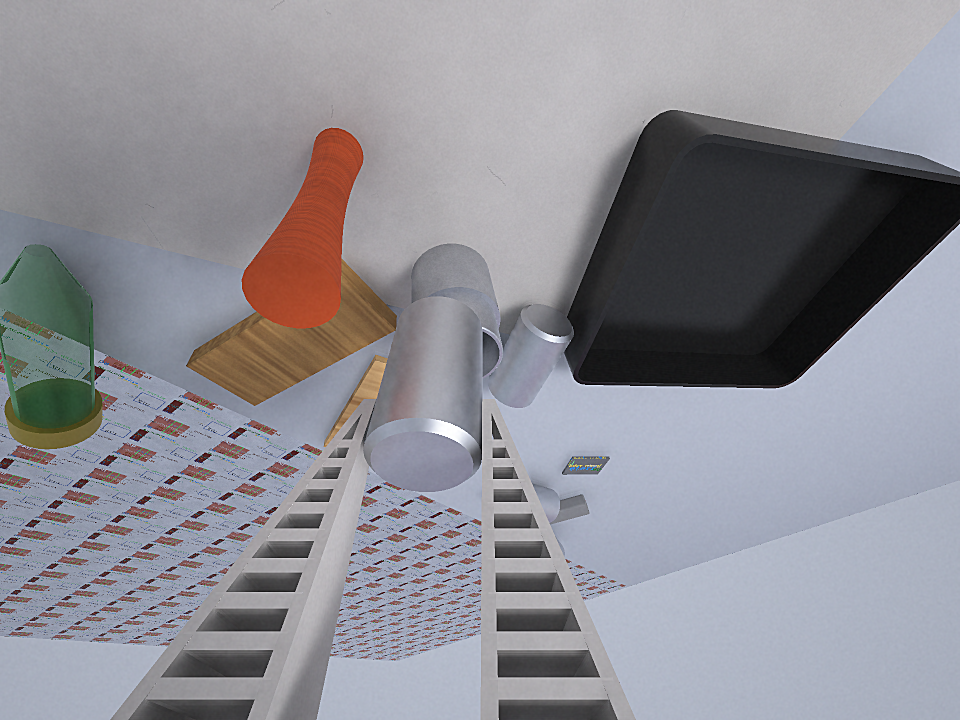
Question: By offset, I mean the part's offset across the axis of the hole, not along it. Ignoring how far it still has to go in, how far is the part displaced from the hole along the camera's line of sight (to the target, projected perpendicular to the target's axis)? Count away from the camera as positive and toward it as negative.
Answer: -18.8 mm

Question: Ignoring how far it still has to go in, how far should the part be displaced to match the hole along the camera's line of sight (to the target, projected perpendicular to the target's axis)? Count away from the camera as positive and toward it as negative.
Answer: +18.8 mm

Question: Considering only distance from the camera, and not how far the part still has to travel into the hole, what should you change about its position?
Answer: Move it farther from the camera

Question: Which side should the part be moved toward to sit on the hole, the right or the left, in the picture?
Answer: right

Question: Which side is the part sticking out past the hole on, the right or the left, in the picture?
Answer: left

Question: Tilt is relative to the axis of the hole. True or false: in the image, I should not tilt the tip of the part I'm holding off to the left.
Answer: False

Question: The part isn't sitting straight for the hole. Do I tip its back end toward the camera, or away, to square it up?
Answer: Away

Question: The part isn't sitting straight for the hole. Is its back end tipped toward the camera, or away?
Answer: Toward

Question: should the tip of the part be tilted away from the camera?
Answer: no
